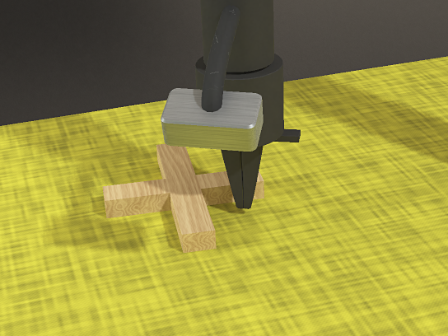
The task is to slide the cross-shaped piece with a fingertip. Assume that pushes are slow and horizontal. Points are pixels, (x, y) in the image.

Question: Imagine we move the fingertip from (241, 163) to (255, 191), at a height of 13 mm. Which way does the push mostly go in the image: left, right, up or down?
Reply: down

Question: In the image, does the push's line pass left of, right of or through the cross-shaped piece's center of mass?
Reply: Right of it

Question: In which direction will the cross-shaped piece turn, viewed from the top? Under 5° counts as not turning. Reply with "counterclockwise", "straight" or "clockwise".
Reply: clockwise
